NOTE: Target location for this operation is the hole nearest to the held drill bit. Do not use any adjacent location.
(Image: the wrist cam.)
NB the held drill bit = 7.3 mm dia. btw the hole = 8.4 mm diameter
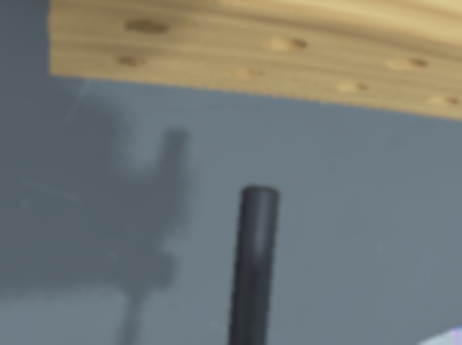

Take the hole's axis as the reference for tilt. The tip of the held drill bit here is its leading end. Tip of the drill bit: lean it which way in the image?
Left

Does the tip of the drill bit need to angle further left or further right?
Further left

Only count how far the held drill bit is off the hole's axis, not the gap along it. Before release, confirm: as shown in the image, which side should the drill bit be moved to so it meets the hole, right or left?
Right

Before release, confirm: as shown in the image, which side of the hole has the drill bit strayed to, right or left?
Left

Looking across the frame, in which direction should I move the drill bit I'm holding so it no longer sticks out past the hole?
To the right.
